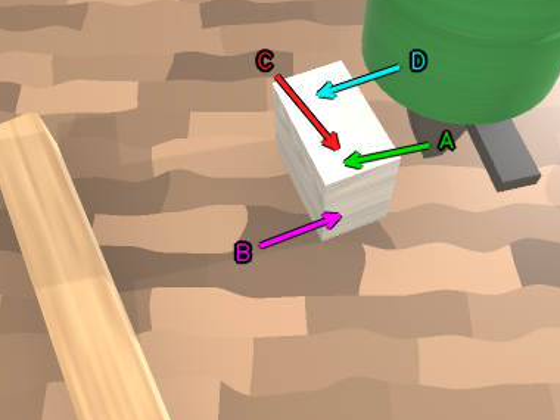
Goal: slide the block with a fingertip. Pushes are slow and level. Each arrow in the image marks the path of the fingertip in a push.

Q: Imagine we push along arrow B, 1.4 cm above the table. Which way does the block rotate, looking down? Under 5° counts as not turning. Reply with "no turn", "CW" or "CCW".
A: CCW
